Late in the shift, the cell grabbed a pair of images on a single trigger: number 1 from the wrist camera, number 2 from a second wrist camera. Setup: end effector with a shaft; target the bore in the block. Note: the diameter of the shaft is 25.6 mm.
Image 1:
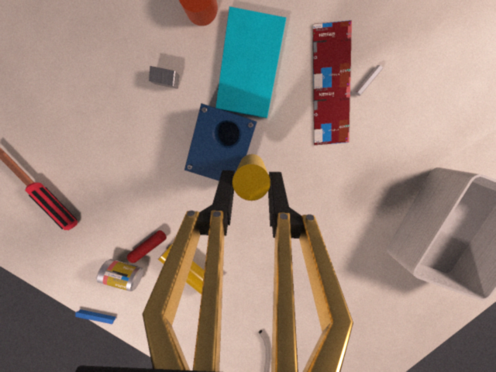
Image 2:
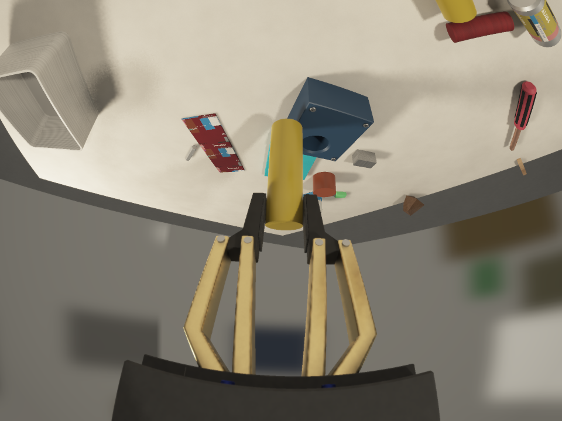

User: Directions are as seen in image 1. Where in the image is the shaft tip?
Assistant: [251, 166]

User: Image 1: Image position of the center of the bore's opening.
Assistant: [226, 133]

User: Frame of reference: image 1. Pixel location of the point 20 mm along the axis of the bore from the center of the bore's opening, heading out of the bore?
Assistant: [224, 133]

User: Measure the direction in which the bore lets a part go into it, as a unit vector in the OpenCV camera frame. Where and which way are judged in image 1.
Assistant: [0.02, -0.23, 0.97]

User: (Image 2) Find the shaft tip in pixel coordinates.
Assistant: [286, 128]

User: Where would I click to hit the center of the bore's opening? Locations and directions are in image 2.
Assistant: [315, 145]

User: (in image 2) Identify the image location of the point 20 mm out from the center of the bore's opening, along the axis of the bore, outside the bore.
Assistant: [315, 162]

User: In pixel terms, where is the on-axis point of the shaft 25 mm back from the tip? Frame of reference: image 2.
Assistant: [286, 153]

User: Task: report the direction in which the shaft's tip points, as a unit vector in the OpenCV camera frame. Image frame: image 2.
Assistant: [0.04, -0.95, 0.32]

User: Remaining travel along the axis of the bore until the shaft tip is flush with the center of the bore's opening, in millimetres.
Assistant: 7.4 mm

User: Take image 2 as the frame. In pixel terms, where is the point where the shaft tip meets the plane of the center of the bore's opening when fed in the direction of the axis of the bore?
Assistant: [287, 121]

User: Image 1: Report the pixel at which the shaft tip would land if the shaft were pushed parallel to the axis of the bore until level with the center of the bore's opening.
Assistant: [251, 165]

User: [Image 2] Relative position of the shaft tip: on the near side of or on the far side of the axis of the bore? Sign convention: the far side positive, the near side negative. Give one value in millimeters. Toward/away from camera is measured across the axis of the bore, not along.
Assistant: -35.1

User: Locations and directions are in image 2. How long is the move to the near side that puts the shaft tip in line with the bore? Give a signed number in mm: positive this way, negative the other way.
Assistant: -35.1

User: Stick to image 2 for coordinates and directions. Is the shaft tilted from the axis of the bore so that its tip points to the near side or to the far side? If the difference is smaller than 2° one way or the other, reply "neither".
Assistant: neither
